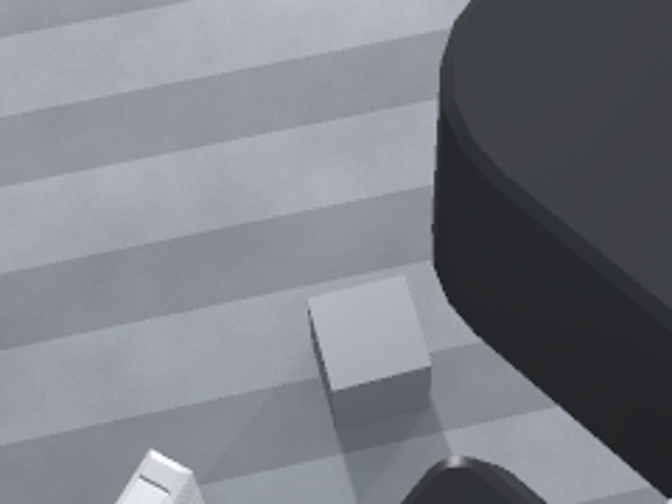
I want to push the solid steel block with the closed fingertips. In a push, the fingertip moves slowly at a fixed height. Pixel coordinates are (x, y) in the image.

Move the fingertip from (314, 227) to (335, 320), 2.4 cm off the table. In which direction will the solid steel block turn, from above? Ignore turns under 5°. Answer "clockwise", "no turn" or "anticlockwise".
anticlockwise
